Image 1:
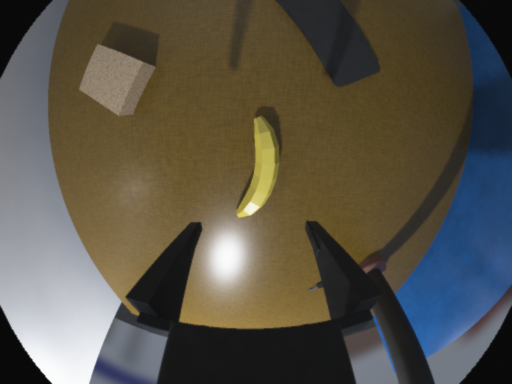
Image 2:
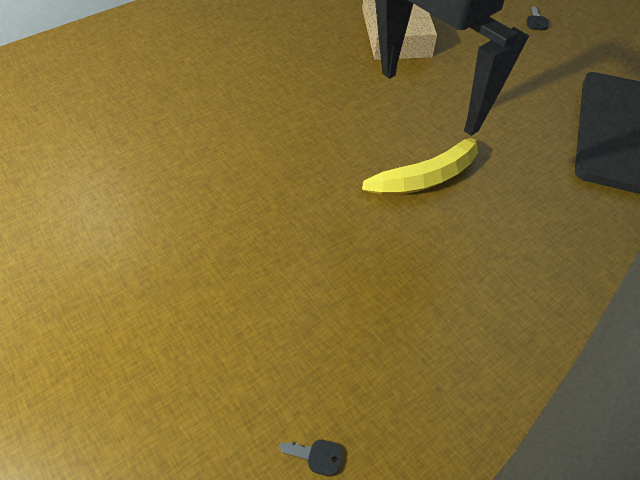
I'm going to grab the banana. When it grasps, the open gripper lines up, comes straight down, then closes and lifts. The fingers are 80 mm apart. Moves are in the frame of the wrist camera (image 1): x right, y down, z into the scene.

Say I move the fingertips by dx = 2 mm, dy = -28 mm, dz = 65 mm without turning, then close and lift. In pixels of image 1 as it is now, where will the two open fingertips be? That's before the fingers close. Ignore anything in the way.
(220, 190) and (291, 189)

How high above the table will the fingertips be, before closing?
18 mm

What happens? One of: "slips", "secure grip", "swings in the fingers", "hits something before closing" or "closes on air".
slips

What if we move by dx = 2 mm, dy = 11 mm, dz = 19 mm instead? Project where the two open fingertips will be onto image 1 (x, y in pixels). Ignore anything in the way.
(211, 233) and (301, 232)

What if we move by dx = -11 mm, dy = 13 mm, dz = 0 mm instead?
(190, 241) and (291, 241)

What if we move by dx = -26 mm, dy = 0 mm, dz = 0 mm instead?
(172, 224) and (272, 225)

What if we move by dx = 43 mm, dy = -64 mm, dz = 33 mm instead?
(257, 152) and (335, 154)
